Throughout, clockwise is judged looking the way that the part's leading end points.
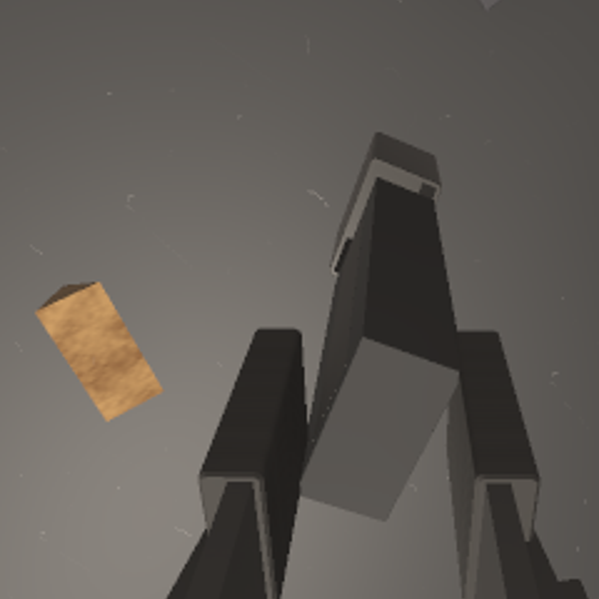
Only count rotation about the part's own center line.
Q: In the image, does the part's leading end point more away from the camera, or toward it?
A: Away
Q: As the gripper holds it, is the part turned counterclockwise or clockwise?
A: Clockwise
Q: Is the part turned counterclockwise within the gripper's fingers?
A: No
